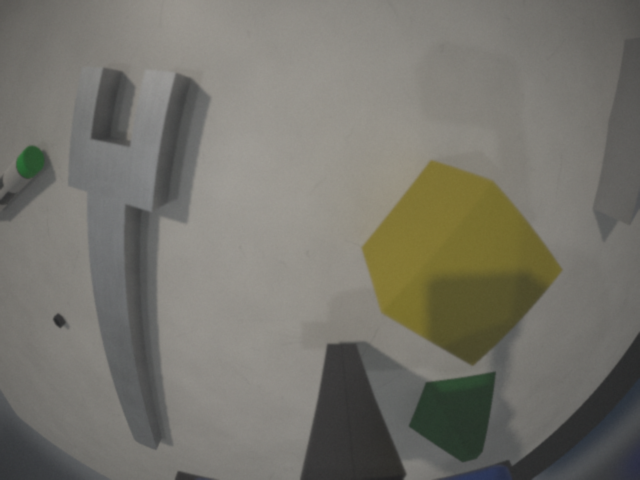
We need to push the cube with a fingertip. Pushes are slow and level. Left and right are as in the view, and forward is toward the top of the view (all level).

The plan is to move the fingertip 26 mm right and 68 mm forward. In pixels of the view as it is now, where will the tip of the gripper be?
(409, 224)

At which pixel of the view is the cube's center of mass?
(456, 258)

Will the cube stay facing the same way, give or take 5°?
No
